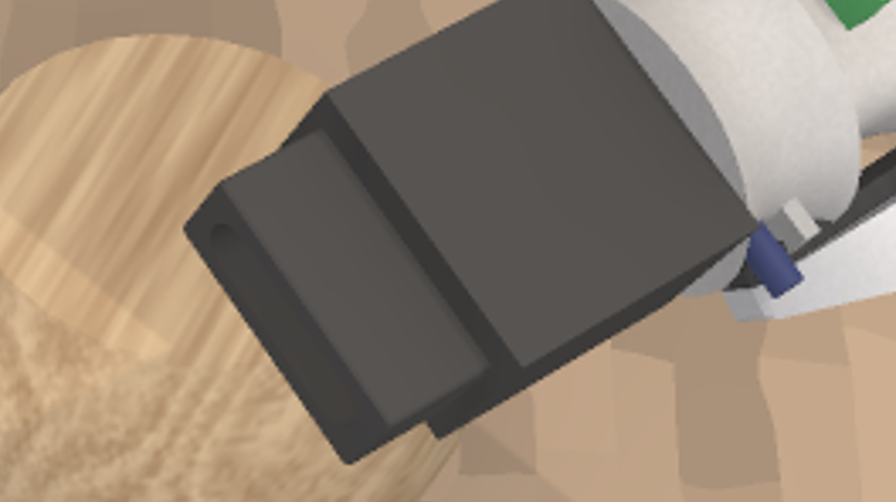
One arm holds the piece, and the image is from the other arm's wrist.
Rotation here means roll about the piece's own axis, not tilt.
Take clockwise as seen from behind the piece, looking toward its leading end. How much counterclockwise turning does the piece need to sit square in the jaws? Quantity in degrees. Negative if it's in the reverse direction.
20

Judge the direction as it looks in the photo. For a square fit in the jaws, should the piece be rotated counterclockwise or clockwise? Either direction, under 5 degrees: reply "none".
Clockwise

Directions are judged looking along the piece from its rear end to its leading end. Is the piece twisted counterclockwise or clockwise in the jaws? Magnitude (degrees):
Clockwise, 20 degrees
